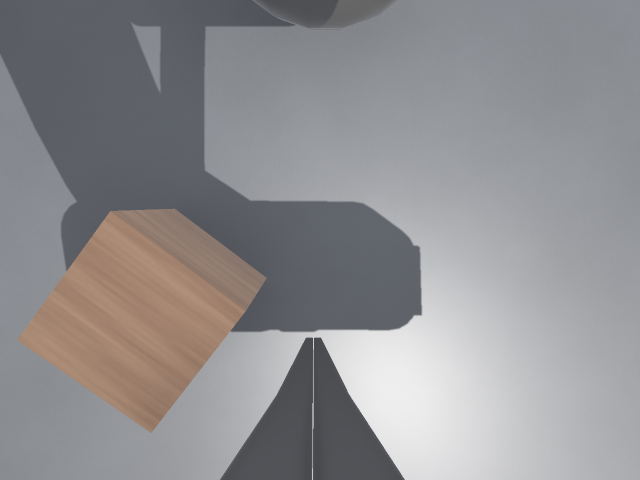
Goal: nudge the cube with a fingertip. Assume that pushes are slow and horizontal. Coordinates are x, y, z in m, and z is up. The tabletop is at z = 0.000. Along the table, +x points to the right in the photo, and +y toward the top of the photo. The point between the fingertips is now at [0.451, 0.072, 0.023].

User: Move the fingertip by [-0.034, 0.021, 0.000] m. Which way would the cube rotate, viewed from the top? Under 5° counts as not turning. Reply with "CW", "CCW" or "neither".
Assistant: CCW
